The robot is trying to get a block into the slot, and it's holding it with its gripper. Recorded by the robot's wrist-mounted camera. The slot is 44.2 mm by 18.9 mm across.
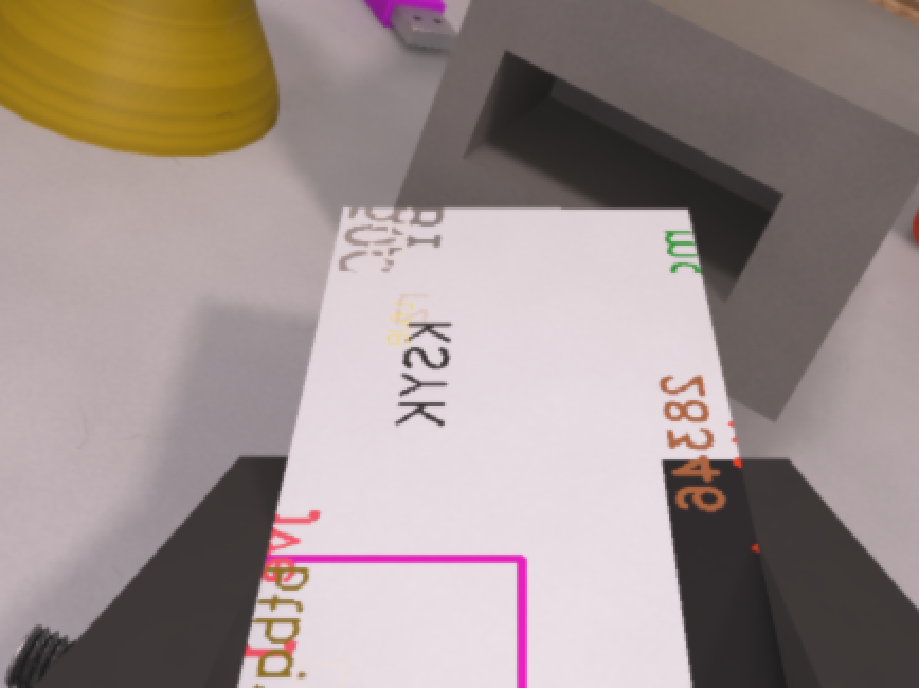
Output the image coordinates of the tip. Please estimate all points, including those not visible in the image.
(515, 261)
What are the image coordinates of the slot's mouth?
(615, 176)
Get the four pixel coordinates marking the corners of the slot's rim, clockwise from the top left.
(505, 49), (784, 194), (725, 302), (462, 159)
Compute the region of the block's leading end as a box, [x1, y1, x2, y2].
[343, 207, 687, 313]
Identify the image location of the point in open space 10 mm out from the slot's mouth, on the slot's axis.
(593, 199)
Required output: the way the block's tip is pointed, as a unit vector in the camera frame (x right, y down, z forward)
[-0.01, -0.54, 0.84]
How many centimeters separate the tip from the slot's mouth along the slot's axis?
2.92 cm
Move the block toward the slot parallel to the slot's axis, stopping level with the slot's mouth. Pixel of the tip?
(590, 186)
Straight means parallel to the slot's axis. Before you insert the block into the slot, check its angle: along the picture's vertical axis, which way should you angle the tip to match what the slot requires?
Down
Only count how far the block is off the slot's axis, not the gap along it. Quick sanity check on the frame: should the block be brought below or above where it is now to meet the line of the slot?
Above
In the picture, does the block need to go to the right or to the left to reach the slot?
It needs to go to the right.
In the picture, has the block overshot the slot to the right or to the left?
It has overshot to the left.
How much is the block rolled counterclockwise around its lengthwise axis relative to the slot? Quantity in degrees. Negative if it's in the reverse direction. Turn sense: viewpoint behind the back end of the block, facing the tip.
19
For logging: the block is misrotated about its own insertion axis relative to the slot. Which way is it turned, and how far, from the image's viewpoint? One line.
counterclockwise 19 degrees
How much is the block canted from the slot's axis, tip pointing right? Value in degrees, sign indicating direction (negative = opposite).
-21
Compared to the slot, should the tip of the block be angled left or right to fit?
Right.
